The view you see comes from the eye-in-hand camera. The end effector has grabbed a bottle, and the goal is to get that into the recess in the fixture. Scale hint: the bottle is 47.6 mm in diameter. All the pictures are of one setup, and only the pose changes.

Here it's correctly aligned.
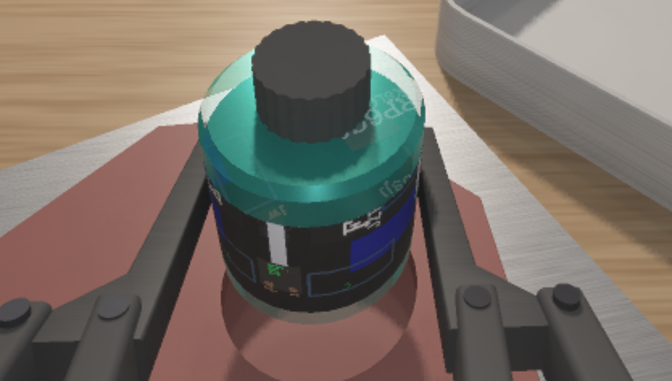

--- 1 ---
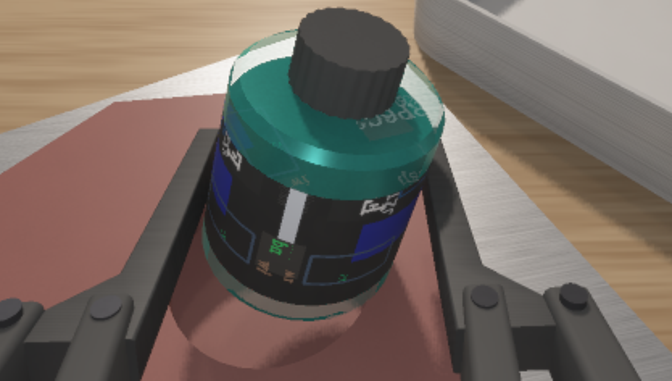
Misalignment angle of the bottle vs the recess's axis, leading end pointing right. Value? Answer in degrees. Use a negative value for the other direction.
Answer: -14
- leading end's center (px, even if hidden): (300, 236)
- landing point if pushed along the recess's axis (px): (301, 259)

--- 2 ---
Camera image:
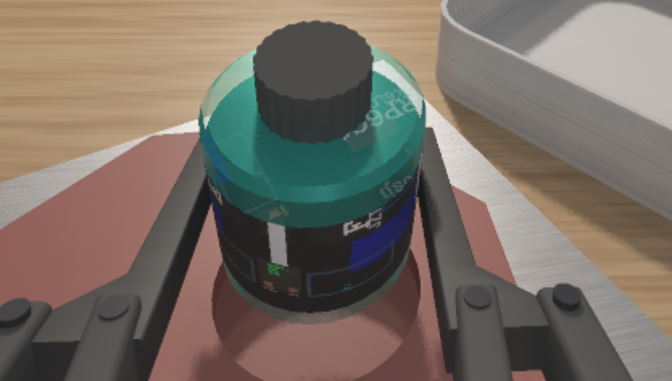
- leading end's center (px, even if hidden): (318, 233)
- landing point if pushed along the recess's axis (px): (318, 267)

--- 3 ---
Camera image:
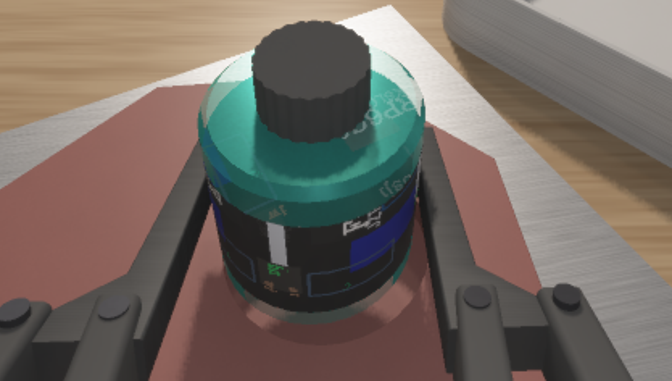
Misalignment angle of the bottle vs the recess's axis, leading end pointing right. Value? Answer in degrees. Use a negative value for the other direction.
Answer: 0
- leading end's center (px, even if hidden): (319, 233)
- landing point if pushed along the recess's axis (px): (319, 242)

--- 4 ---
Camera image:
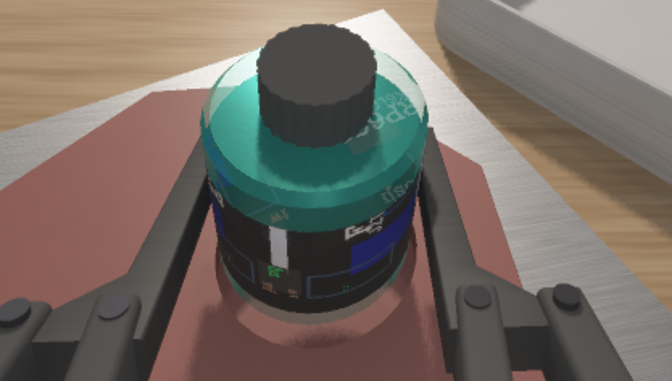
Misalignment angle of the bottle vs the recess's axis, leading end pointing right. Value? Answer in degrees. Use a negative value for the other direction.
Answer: -1
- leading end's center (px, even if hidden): (316, 233)
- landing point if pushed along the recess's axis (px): (316, 252)
